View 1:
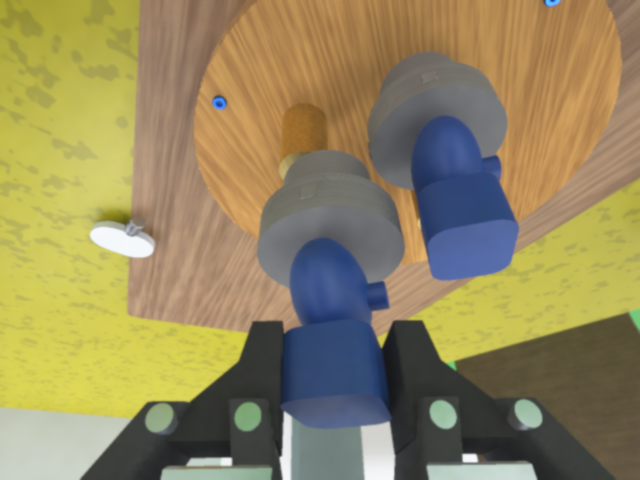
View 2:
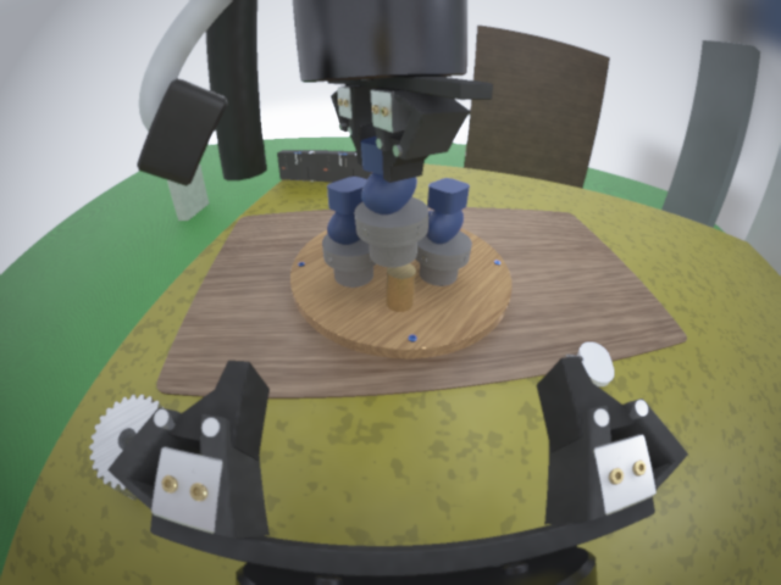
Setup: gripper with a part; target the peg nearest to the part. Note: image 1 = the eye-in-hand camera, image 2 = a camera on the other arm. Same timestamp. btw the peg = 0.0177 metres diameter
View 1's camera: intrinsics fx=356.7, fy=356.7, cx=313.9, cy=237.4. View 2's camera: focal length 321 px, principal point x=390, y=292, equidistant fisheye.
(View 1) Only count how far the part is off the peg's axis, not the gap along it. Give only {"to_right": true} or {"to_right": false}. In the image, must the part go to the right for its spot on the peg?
{"to_right": false}
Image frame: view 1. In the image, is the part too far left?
No
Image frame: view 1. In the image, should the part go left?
Yes
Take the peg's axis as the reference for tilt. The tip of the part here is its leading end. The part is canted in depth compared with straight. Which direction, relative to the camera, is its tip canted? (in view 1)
Away from the camera
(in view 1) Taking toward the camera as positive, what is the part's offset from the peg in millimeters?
1.3 mm
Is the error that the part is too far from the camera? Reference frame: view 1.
No
